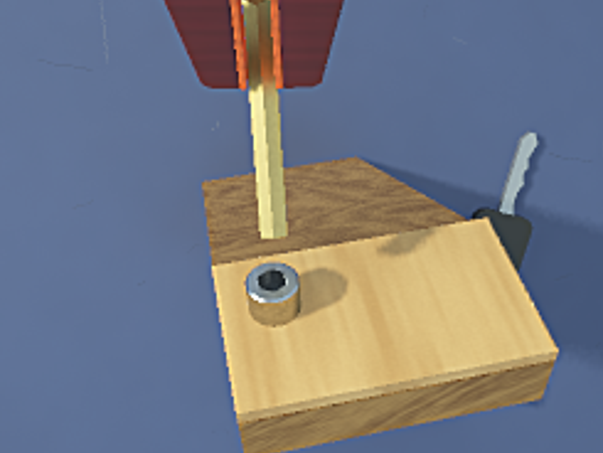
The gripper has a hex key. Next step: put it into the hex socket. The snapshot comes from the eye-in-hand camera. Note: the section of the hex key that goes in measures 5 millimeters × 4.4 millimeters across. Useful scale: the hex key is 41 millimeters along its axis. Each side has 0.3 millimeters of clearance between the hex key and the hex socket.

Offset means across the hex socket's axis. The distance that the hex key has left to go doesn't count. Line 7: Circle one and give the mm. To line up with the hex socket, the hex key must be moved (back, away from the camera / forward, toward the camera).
Forward, toward the camera, 1.4 mm
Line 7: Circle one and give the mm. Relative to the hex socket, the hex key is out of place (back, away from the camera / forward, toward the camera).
Back, away from the camera, 1.4 mm
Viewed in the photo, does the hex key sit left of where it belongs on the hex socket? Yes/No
No
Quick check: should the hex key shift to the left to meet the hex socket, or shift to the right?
It should shift to the left.
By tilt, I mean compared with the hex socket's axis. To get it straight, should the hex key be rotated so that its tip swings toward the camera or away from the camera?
Away from the camera
